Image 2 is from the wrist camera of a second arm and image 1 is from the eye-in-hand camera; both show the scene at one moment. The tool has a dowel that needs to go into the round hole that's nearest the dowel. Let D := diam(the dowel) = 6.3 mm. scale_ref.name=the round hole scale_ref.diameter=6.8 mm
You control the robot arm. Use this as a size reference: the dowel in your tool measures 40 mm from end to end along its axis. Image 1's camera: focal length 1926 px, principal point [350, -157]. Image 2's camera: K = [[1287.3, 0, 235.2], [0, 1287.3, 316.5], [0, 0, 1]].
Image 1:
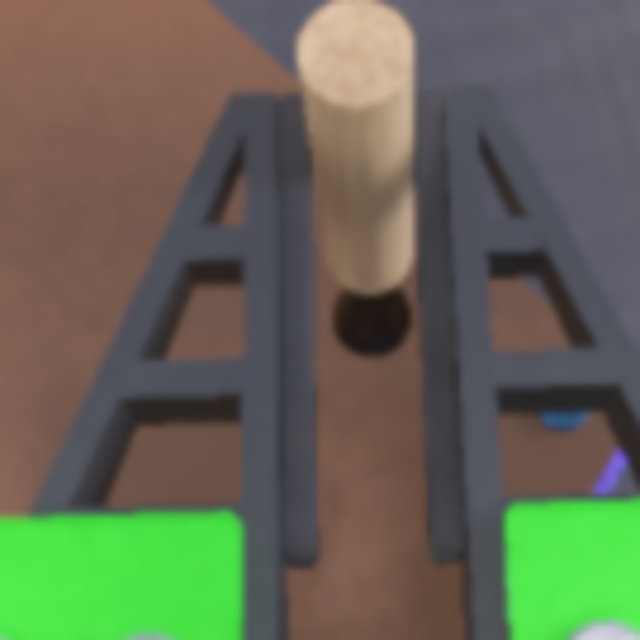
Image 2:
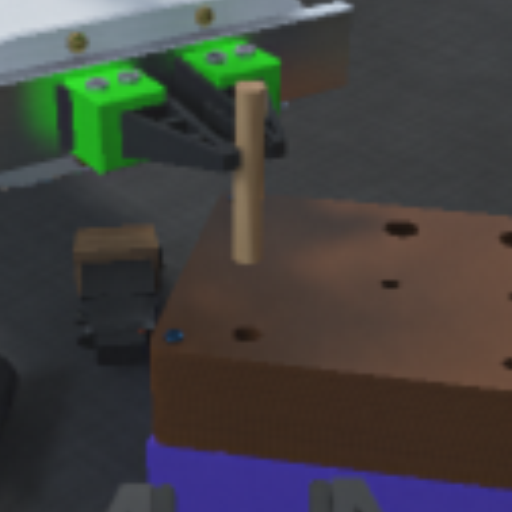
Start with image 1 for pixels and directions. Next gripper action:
It's lined up and straight, so push it straight in.
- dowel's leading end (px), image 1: [369, 250]
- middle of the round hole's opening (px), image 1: [371, 317]
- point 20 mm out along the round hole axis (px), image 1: [368, 252]
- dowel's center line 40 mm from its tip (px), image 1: [356, 54]
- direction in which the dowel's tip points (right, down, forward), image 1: [0.03, 0.46, 0.89]
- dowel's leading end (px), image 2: [247, 257]
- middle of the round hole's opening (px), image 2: [246, 334]
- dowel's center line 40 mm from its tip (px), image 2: [250, 87]
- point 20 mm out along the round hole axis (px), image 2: [247, 258]
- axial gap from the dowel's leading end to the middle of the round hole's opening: 20 mm
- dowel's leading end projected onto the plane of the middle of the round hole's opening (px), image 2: [246, 334]
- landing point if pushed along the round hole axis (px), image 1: [372, 316]
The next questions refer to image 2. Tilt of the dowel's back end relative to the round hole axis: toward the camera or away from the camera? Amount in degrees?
0°
